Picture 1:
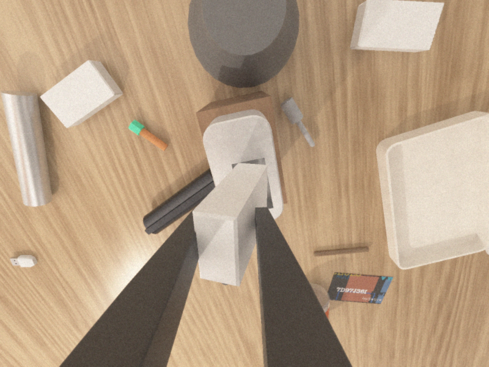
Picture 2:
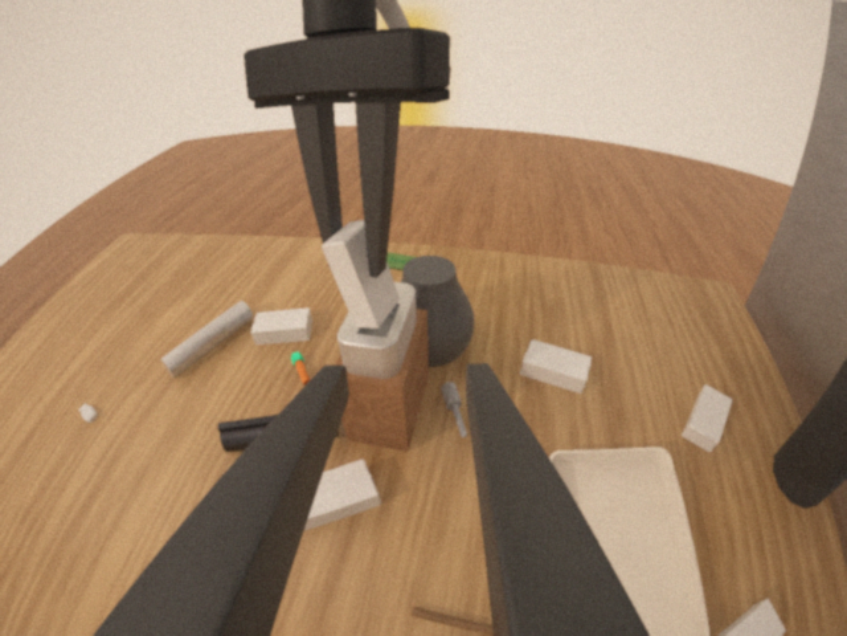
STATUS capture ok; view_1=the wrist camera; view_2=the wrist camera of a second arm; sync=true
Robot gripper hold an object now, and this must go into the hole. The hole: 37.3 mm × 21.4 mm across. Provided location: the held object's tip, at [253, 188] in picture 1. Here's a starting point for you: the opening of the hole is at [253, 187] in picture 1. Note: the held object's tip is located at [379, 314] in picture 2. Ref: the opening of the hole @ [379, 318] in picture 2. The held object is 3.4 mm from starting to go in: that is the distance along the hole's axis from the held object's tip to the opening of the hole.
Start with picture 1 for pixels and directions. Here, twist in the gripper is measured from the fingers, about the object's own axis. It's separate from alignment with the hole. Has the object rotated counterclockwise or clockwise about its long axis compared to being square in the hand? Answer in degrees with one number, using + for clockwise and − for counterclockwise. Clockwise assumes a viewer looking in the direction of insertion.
0
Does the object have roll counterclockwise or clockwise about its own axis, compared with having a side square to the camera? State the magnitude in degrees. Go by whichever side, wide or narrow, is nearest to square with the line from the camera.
counterclockwise, 28°
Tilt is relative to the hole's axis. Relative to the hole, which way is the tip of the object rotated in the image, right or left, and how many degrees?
Right, 16 degrees
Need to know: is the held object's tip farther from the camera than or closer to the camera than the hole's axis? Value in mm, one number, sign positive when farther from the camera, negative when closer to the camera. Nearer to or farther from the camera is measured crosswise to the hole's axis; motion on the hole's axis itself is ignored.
-0.5
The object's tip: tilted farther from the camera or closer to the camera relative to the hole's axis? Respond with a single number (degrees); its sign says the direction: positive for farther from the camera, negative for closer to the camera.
2
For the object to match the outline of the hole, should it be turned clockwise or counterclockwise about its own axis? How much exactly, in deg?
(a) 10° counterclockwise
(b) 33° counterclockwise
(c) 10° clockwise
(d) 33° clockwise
a
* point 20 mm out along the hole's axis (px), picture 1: [254, 201]
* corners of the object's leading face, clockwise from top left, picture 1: [240, 164], [265, 166], [265, 211], [242, 208]
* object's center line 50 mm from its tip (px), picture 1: [228, 231]
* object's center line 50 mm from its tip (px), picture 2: [354, 251]
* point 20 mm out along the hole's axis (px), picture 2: [376, 295]
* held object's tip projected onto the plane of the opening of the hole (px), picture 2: [379, 317]
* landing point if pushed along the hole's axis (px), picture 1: [253, 186]
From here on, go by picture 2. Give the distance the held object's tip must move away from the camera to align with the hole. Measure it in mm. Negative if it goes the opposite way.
-0.5
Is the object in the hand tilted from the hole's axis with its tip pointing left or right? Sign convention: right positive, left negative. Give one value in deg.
13
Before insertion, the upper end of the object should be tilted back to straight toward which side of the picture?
Right
